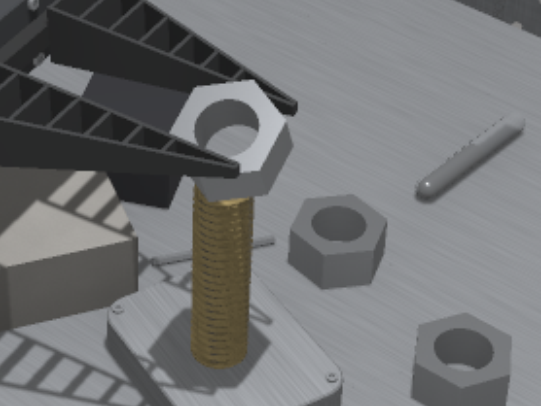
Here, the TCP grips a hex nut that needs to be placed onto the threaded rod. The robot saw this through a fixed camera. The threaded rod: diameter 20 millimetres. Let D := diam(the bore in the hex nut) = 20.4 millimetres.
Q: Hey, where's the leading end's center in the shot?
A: (235, 153)
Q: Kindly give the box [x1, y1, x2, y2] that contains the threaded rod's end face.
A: [196, 166, 252, 202]
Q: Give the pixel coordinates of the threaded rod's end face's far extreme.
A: (224, 166)
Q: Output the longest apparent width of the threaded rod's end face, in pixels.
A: 56 px
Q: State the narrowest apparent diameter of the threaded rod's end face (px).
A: 36 px
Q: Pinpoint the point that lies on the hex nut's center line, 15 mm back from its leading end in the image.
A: (227, 131)
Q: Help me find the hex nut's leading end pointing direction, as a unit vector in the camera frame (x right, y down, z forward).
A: [0.18, 0.53, 0.83]
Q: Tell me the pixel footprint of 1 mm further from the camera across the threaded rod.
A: 2.0
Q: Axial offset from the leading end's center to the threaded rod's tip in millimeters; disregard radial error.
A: 13.5 mm
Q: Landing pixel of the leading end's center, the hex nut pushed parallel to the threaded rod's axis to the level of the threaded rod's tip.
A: (234, 186)
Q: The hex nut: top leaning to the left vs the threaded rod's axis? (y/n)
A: Yes
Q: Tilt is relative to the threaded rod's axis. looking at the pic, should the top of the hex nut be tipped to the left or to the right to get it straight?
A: right
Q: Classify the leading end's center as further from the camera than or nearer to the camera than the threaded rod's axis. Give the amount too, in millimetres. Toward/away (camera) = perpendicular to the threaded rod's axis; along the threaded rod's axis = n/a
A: Nearer, 1.1 mm
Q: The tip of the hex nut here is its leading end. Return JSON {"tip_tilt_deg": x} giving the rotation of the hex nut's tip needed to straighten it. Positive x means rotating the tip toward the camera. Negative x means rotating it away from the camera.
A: {"tip_tilt_deg": 24}
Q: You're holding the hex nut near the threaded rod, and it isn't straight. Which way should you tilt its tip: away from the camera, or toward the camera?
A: toward
